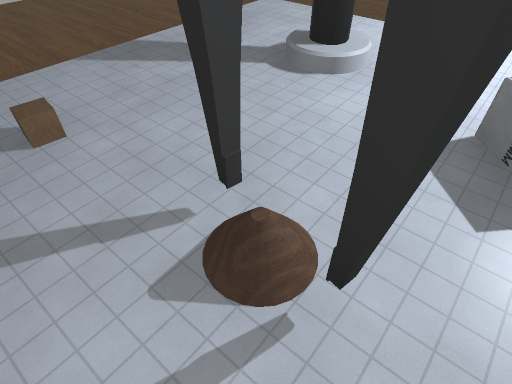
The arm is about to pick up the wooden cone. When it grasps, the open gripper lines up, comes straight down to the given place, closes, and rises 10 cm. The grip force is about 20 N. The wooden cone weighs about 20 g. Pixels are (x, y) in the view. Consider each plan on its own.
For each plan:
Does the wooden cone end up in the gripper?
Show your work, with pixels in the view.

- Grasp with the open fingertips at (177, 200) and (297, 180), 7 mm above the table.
Way in: clear.
Between the pads: nothing. They close 13 mm to the side of it.
Answer: No.

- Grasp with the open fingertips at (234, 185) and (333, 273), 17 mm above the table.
Way in: clear.
The fingers overlap it by 12 mm from their tips.
They meet a corner or a slope.
That's too steep for friction to hold.
Answer: No.
